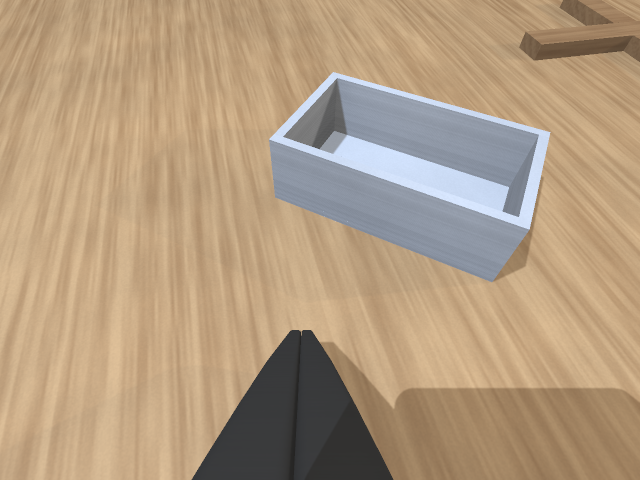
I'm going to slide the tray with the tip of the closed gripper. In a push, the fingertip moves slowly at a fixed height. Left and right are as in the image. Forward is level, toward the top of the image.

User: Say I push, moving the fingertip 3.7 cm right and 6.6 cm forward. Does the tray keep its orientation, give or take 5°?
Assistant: Yes

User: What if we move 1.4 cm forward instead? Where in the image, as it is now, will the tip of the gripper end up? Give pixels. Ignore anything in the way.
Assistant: (302, 309)

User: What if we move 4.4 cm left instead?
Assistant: (162, 348)
